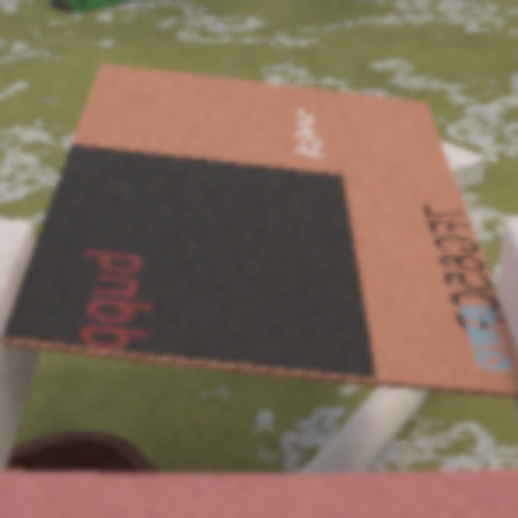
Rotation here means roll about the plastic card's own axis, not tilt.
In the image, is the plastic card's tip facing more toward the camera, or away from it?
Away

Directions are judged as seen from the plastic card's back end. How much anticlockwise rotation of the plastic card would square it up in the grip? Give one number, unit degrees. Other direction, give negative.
7
